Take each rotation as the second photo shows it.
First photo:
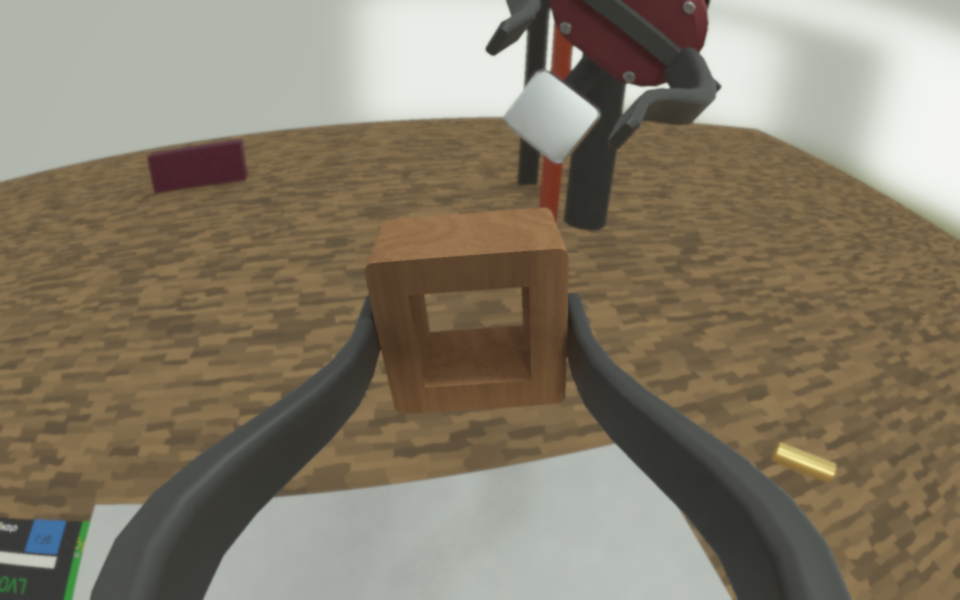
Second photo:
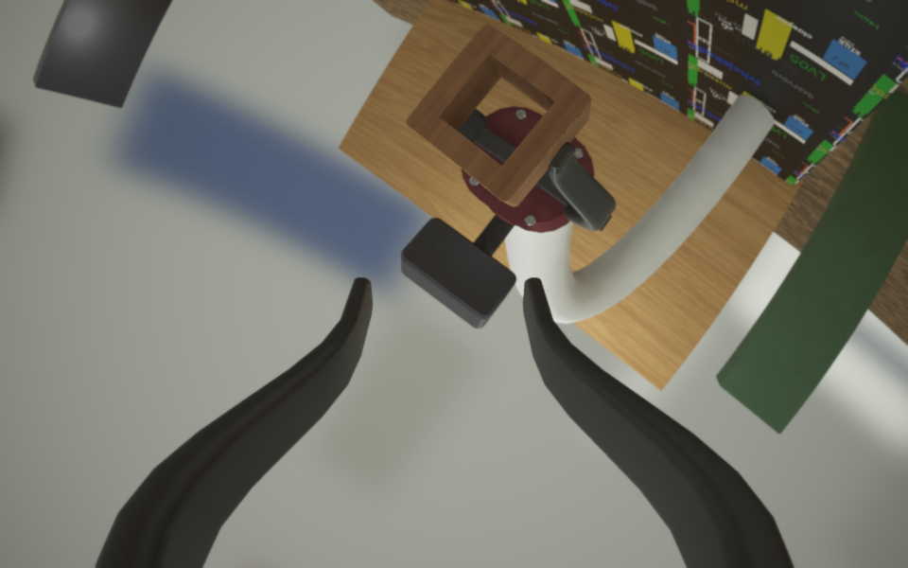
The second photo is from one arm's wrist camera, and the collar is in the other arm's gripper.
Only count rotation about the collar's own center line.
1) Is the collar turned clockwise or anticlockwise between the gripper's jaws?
Clockwise

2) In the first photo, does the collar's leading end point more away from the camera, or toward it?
Away
